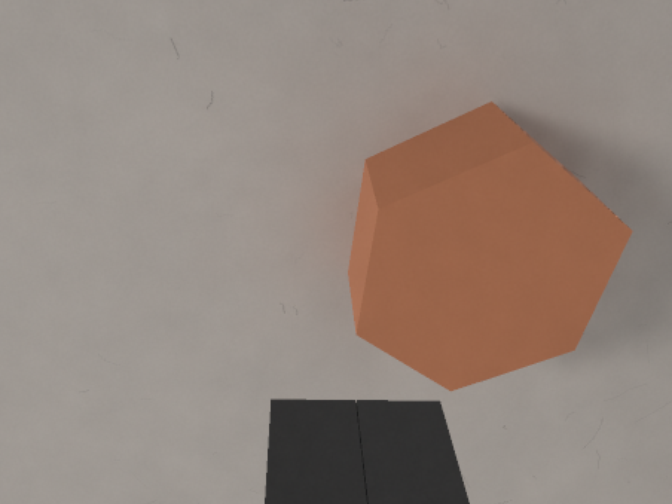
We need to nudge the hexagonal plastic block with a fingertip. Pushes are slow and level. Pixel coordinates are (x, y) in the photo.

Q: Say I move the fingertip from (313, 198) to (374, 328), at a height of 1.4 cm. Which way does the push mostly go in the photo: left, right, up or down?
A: down

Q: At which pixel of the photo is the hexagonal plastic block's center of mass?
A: (470, 254)

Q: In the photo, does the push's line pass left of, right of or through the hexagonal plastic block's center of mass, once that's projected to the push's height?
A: Left of it

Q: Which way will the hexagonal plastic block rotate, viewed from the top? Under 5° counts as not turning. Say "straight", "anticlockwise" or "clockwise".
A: anticlockwise
